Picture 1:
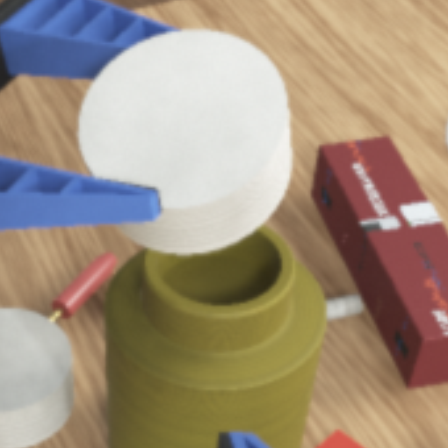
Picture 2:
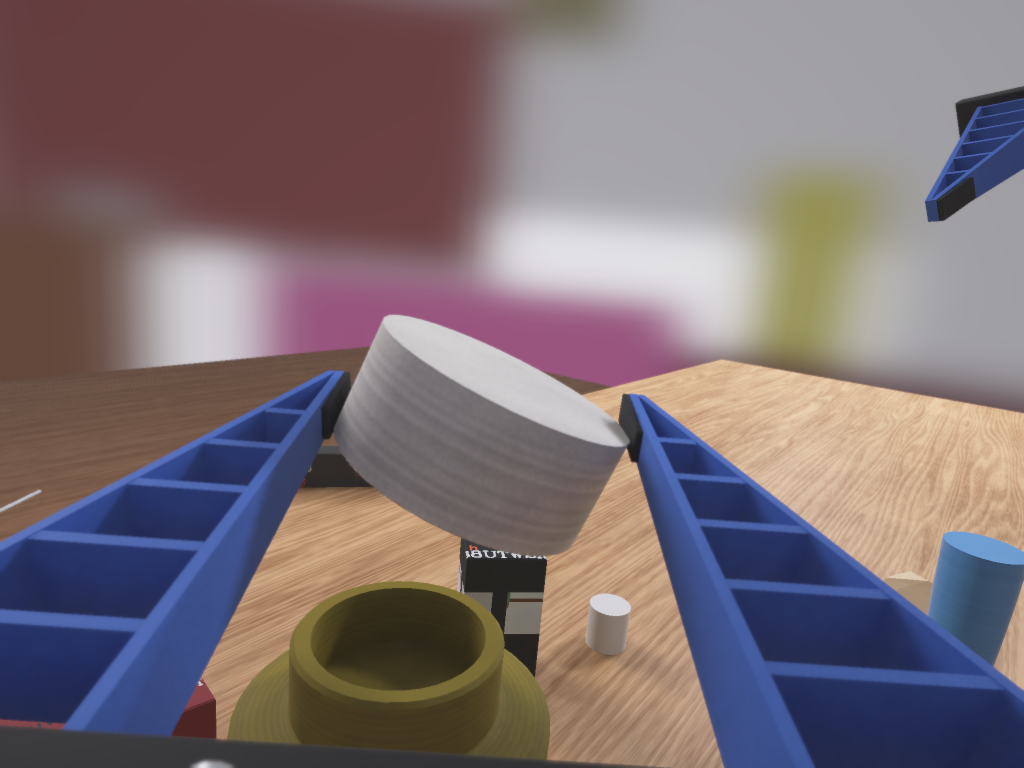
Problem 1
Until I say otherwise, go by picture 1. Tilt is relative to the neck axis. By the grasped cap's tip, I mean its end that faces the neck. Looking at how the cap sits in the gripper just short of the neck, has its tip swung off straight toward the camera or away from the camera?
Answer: Its tip has swung 20° away from the camera.
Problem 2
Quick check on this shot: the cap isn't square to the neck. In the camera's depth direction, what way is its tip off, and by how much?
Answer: Away from the camera, 20°
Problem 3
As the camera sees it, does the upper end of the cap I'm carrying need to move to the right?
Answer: Yes
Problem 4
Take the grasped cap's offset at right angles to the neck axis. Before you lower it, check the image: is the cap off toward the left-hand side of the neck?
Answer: Yes
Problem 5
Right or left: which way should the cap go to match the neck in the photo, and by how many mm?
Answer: Right, 10 mm
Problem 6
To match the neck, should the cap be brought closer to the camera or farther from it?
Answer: Farther
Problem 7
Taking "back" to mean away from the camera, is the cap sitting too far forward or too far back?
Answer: too far forward
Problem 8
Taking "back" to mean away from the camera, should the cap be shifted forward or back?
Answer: back
